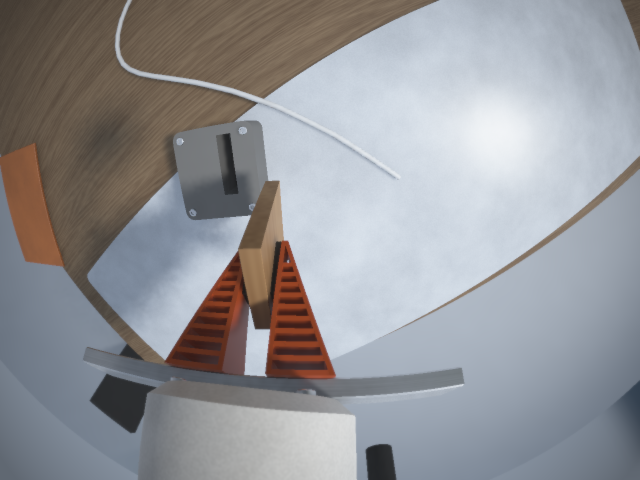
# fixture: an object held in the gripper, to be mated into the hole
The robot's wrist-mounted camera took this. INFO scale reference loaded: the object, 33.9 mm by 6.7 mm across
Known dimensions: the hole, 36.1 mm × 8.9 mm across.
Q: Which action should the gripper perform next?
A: Swing the object's tail end 3° to the left and 6° toward the top of the picture, pivoting on its tip. Turn it 4° anticlockwise, as seen from its tail end. Move the object 32 mm to the left and 21 mm toward the top of the picture. Then slide it straight in.

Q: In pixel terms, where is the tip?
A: (275, 213)

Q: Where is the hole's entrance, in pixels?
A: (227, 164)

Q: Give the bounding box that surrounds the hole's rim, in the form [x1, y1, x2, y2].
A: [215, 133, 238, 195]

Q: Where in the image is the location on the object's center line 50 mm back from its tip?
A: (260, 276)

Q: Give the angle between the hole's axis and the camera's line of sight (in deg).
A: 21°

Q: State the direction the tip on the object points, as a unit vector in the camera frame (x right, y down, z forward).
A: [-0.04, -0.51, 0.86]

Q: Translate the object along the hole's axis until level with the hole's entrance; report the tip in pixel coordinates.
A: (282, 198)
